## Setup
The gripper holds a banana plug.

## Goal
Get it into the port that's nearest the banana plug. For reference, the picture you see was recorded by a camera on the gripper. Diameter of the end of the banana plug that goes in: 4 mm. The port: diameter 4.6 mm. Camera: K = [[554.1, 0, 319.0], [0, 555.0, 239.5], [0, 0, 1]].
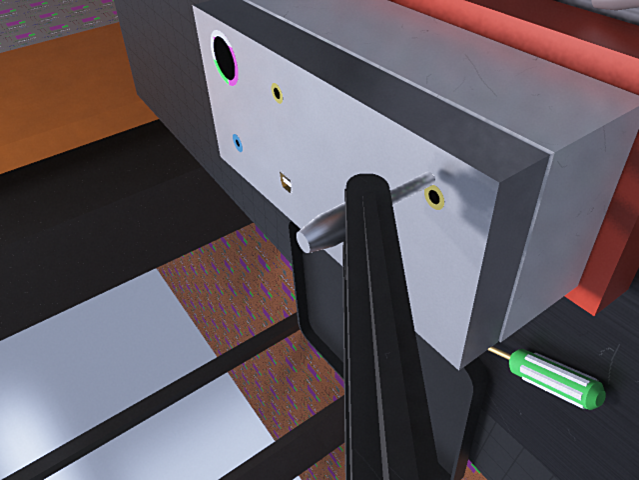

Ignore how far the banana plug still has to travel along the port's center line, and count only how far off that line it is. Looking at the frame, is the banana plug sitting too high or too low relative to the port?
Too high
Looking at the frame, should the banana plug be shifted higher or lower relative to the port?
Lower
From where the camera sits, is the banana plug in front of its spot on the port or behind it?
in front
